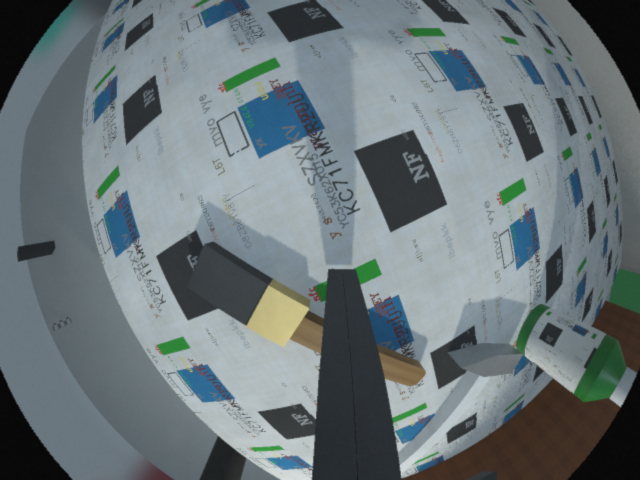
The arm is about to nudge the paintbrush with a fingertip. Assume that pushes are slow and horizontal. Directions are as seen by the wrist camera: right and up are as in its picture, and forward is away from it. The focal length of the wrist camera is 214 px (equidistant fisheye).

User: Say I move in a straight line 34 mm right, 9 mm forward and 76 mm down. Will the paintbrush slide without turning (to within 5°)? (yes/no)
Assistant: no

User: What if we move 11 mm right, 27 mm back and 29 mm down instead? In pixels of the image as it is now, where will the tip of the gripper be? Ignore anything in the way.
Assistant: (368, 342)
